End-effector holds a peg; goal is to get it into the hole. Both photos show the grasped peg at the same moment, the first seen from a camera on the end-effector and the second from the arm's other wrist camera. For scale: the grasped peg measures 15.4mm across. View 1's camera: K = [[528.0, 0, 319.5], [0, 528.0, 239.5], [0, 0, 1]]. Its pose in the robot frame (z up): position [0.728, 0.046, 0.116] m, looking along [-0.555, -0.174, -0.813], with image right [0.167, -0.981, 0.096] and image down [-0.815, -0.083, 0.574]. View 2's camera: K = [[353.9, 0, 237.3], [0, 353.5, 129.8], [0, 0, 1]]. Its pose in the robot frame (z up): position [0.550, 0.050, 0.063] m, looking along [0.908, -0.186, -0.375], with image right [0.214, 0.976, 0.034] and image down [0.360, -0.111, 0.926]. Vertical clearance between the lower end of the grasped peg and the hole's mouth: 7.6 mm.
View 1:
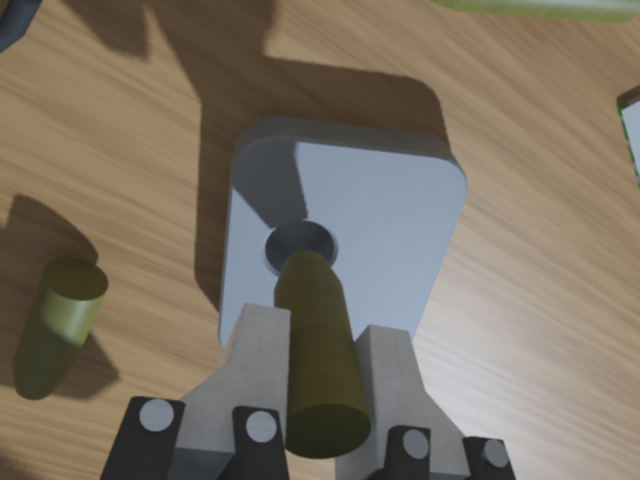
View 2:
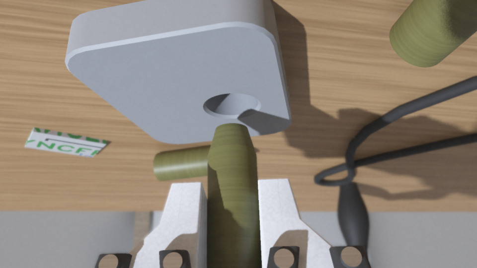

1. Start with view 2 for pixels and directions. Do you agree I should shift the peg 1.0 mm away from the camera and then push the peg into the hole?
Not yet. That move goes the wrong way. Shift the peg 1.0 mm toward the camera. Then guide it straight in.
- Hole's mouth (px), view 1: [299, 251]
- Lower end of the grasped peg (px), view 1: [305, 267]
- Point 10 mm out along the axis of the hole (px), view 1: [302, 277]
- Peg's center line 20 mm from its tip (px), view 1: [312, 329]
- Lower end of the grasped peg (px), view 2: [231, 129]
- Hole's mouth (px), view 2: [232, 106]
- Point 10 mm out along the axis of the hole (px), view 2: [232, 135]
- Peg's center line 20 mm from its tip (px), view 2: [232, 190]
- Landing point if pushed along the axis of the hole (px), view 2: [231, 108]
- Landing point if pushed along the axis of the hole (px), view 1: [302, 248]
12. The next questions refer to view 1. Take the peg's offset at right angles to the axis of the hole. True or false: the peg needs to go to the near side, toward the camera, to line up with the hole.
False
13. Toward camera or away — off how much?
0.8 mm toward the camera.
